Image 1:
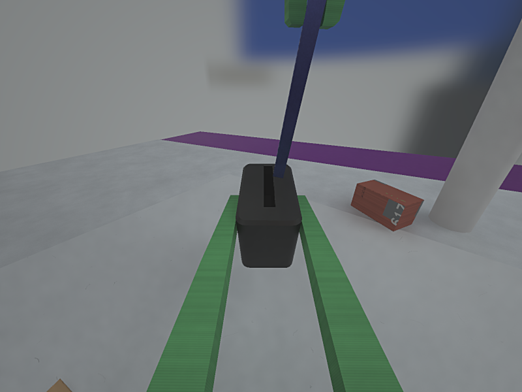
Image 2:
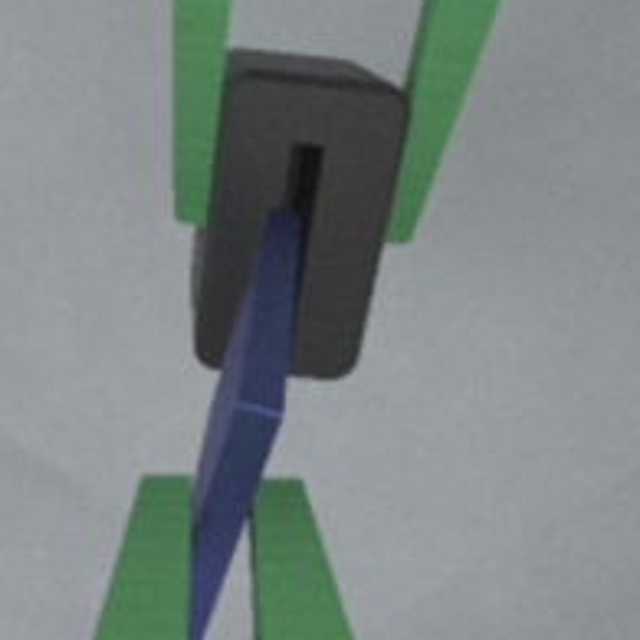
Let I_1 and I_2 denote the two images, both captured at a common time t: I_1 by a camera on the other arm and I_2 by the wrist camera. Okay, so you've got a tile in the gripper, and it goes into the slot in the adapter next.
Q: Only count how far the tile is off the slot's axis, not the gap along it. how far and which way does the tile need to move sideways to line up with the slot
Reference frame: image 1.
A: 7.2 mm left
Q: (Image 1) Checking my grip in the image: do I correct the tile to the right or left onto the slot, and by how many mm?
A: Left, 7.2 mm
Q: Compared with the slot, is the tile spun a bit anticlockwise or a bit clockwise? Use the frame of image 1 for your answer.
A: clockwise
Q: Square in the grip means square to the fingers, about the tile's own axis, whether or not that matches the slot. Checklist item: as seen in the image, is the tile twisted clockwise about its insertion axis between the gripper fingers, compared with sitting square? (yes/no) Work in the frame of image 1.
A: Yes
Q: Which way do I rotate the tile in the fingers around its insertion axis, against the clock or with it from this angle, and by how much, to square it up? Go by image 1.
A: Against the clock, 13°
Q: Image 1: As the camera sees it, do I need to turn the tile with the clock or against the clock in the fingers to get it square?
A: against
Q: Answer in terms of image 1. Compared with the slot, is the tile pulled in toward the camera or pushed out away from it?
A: Pushed out
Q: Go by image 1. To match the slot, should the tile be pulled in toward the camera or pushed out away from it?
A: Pulled in
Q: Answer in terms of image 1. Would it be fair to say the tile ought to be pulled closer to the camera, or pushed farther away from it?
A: pulled
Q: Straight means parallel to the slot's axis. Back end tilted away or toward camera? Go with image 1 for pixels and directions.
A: away
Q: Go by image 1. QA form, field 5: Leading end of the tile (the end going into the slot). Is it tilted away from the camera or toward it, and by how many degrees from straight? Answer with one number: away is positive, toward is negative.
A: -6°
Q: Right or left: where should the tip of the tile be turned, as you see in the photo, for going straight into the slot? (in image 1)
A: right
